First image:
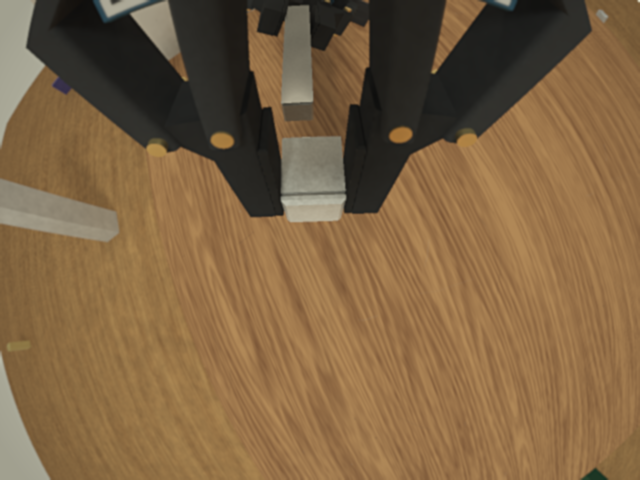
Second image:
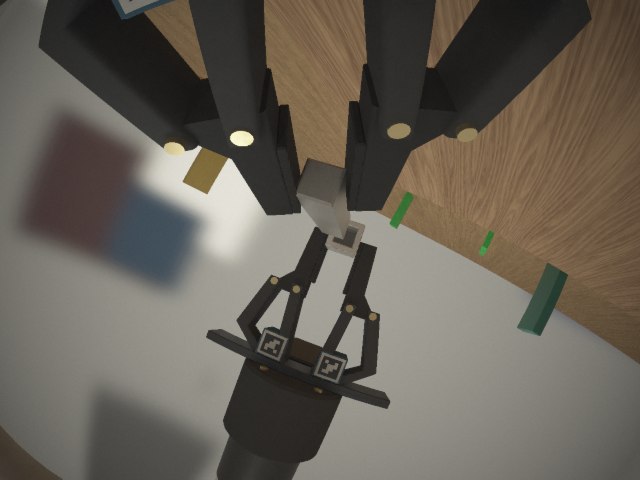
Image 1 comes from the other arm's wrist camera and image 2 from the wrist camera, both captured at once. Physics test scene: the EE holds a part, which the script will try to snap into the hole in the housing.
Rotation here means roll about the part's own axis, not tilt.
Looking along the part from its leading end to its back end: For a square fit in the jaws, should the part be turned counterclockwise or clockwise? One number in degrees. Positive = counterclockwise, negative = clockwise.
-22
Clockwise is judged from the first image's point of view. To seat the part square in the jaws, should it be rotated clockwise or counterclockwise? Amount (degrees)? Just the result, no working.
Clockwise, 22 degrees
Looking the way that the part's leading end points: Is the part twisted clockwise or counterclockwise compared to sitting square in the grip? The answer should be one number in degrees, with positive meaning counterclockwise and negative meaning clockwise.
-22
